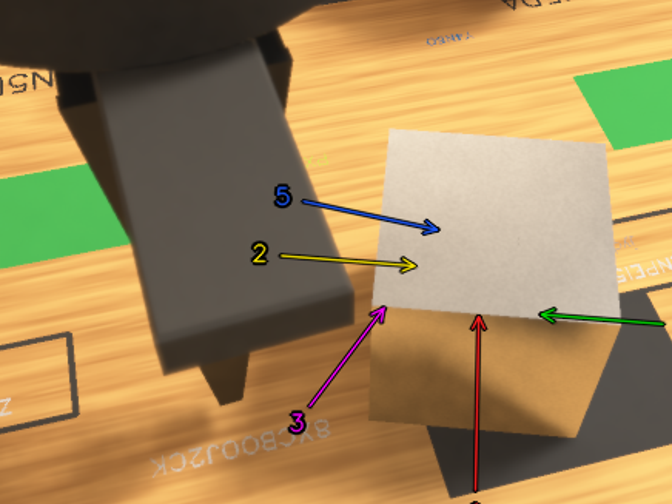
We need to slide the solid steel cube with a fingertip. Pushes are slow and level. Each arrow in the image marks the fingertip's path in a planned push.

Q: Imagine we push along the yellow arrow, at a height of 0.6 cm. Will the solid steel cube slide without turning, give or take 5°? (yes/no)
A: no
